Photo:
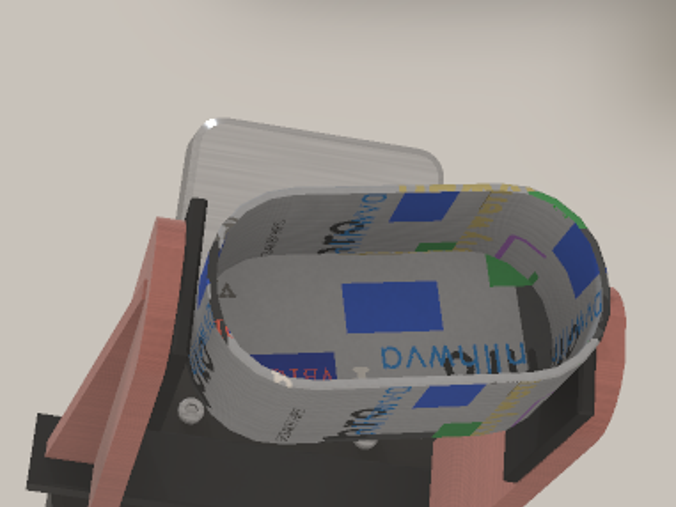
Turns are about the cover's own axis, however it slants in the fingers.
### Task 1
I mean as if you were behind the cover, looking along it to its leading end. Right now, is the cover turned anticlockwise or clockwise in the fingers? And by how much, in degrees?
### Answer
11 degrees clockwise

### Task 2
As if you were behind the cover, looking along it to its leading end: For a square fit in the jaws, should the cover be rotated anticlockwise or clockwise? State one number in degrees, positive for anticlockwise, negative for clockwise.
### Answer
11
